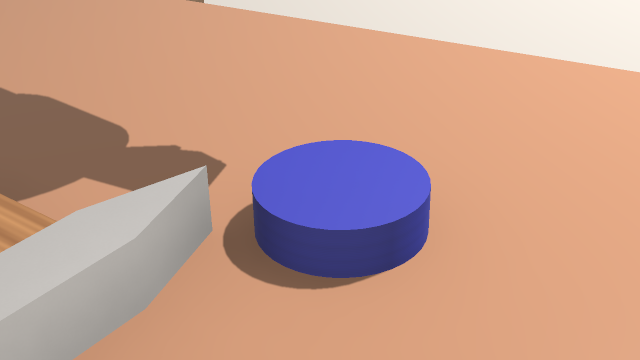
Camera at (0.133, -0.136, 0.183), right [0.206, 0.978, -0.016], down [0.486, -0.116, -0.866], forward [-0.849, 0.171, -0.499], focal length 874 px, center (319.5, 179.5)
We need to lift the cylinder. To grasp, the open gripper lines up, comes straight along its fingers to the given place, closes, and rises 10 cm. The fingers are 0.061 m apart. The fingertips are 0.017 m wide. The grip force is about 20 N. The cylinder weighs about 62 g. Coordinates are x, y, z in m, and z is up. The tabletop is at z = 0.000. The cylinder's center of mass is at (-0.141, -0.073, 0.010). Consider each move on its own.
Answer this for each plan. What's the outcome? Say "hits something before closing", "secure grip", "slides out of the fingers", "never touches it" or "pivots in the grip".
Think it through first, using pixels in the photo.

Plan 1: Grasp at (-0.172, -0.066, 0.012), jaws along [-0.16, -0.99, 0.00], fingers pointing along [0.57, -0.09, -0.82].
Open fingertips: (265, 161) and (414, 156)
Their height above the table: 0.012 m
Way in: clear.
The fingers overlap it by 0.007 m from their tips.
They meet a corner or a slope.
That's too steep for friction to hold.
Answer: slides out of the fingers

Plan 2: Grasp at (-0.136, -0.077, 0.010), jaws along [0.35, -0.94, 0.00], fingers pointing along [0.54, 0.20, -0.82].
Open fingertips: (263, 237) and (400, 188)
Their height above the table: 0.010 m
Way in: a finger hits the hammer at (201, 170).
Answer: hits something before closing
